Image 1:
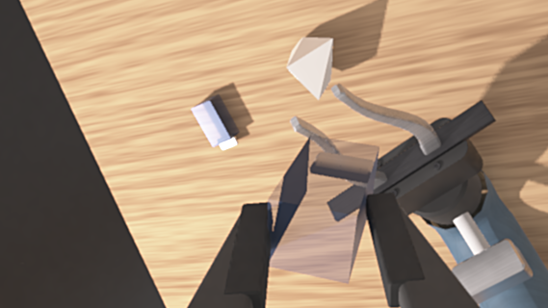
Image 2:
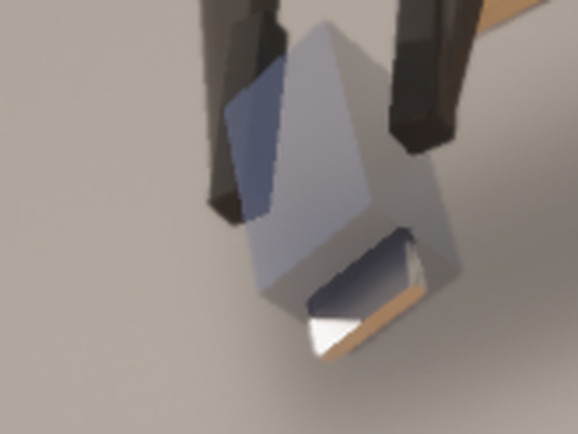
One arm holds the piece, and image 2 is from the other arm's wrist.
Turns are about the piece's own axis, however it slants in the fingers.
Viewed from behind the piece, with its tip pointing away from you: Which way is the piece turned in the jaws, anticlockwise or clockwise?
Clockwise

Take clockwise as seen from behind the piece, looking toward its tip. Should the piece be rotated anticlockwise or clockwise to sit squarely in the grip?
Anticlockwise

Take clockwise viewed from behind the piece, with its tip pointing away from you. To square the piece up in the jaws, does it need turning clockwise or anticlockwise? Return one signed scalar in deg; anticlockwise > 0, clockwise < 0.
+8
